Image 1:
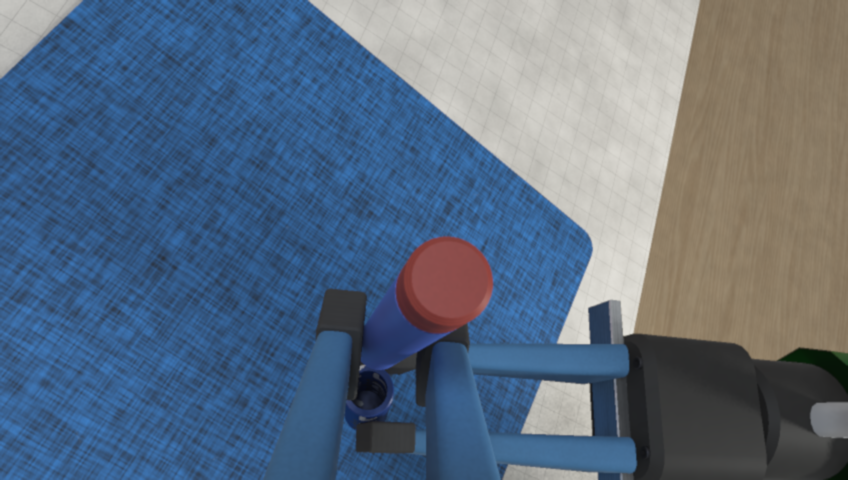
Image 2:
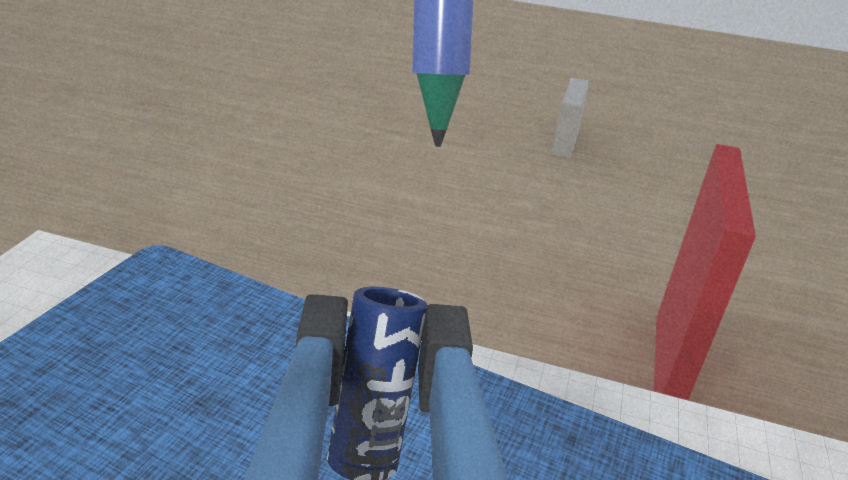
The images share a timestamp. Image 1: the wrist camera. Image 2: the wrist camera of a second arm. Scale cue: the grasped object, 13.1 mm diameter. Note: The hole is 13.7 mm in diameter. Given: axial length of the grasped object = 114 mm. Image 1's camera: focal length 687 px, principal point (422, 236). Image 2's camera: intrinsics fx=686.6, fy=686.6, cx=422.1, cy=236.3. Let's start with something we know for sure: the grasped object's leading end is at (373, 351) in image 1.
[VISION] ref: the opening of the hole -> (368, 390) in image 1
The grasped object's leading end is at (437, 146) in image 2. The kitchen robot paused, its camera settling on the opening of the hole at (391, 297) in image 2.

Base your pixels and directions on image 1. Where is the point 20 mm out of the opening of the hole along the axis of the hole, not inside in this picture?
(369, 378)
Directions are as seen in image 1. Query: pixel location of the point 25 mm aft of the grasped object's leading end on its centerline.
(382, 342)
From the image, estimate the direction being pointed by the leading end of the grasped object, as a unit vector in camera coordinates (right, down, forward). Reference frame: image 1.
[-0.16, 0.25, 0.95]
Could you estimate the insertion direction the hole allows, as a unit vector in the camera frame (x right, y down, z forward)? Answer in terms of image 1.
[-0.09, 0.39, 0.92]
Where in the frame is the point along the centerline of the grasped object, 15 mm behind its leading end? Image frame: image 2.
(440, 80)
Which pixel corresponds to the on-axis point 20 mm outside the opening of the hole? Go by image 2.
(405, 217)
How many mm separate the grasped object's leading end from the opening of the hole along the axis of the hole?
37.7 mm
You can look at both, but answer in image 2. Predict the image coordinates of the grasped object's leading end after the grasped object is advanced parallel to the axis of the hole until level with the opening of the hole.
(410, 301)
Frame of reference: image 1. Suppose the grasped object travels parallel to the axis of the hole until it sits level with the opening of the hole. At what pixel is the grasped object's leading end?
(370, 376)
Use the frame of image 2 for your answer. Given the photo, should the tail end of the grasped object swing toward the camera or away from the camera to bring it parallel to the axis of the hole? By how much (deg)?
5 deg away
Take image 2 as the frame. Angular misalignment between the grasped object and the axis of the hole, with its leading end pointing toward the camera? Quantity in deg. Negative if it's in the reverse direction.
-5
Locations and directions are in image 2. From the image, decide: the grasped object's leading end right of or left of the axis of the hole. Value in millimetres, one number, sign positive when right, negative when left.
4.7
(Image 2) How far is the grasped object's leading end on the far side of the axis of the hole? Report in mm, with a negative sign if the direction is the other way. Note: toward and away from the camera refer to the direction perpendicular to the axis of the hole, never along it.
-0.3
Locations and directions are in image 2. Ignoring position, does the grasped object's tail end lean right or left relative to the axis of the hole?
Left
